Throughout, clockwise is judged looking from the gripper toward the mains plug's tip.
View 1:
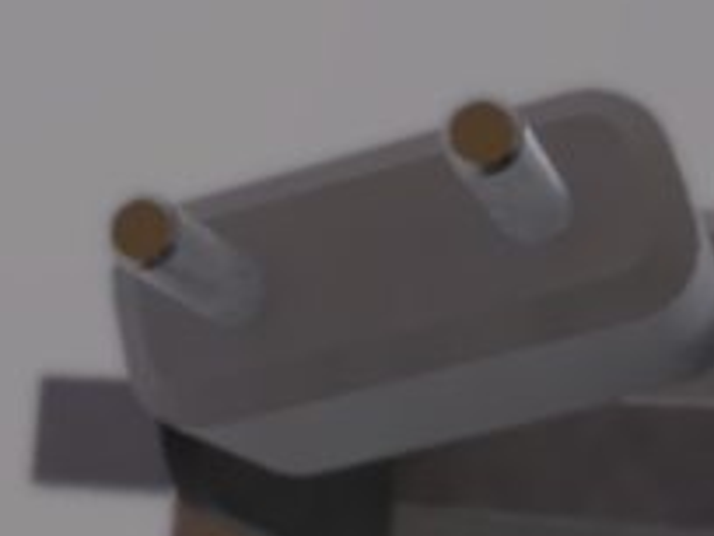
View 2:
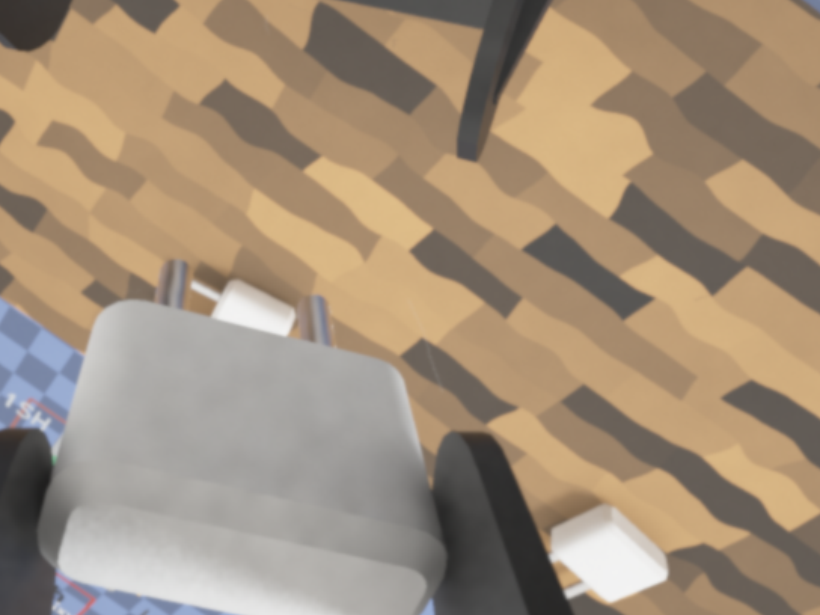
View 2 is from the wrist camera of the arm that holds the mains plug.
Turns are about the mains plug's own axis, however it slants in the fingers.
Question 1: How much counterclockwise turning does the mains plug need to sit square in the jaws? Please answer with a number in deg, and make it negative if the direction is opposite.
16
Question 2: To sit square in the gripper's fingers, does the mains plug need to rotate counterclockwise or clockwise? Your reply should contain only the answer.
Counterclockwise
